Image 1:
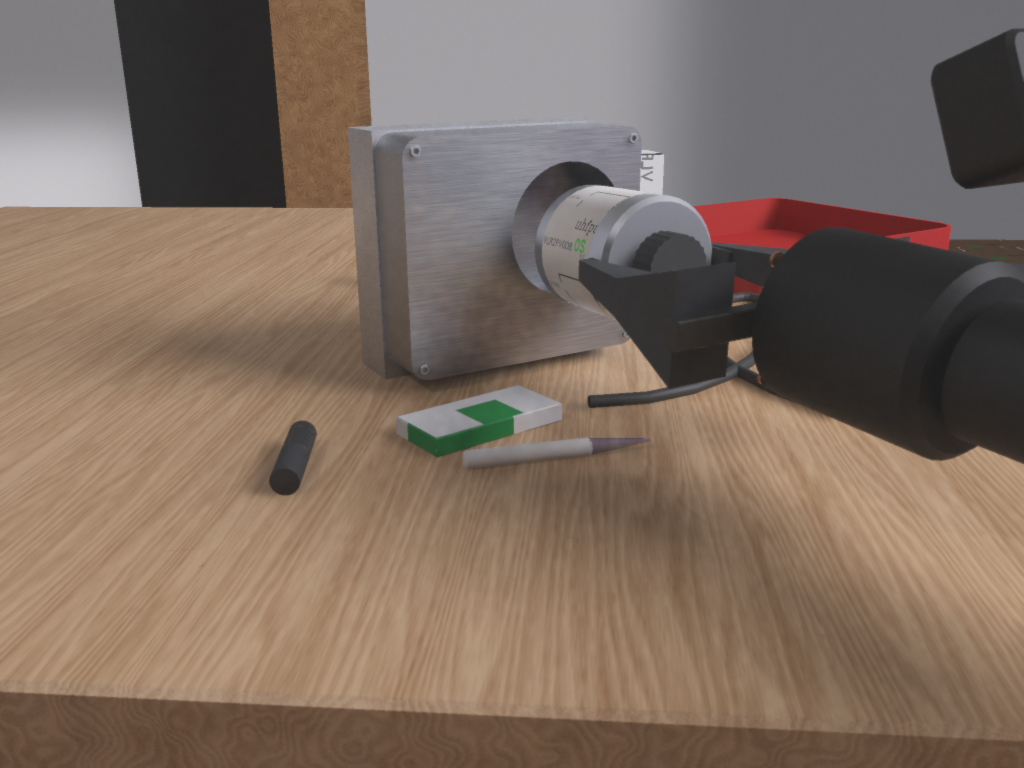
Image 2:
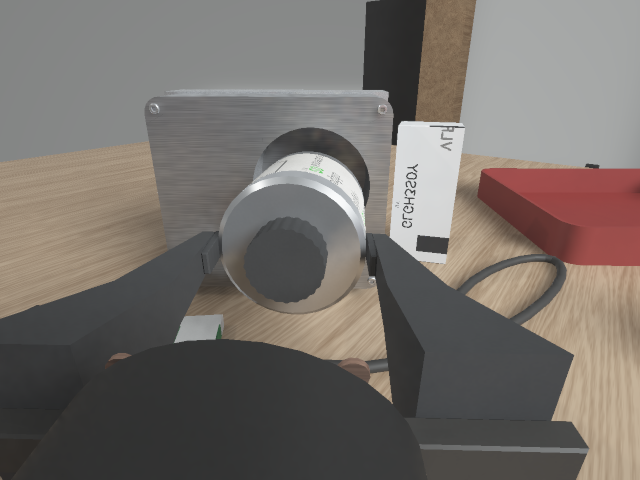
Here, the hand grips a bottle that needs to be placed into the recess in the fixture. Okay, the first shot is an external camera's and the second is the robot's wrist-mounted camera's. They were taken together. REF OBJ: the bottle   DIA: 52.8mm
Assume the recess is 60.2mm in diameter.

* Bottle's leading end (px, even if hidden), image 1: (585, 245)
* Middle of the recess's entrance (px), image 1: (569, 229)
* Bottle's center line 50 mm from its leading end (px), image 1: (649, 261)
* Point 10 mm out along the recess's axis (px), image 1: (581, 232)
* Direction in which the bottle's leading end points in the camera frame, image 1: [-0.44, -0.26, 0.86]
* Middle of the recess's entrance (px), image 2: (311, 187)
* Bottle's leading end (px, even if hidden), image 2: (309, 205)
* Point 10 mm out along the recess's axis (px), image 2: (310, 193)
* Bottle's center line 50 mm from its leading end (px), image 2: (293, 243)
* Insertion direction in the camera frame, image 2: [0.03, -0.39, 0.92]
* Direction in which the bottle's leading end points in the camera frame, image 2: [0.09, -0.36, 0.93]
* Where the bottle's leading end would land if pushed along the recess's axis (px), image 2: (311, 197)
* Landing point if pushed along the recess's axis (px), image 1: (568, 240)
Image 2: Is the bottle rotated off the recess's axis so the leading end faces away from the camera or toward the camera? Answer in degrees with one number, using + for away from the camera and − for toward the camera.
1
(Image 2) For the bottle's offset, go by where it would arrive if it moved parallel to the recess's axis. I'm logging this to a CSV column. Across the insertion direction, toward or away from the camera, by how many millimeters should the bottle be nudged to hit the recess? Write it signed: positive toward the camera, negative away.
5
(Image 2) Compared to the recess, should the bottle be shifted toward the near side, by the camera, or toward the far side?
Toward the near side, 5 mm.
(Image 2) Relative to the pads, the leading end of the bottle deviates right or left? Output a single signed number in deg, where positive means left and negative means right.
-4
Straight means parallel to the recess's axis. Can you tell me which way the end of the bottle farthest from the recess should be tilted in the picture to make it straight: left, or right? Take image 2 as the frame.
Right
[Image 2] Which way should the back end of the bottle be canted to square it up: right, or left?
It should be canted right.
